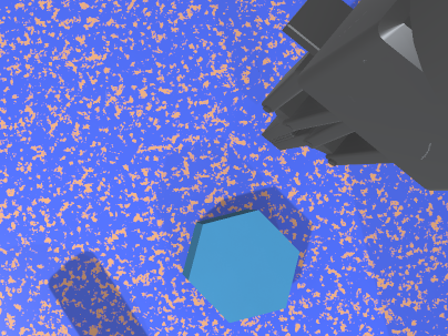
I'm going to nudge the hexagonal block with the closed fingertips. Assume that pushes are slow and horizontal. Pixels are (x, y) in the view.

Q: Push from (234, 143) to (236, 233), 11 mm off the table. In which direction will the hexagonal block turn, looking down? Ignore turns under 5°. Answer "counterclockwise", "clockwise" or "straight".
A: straight
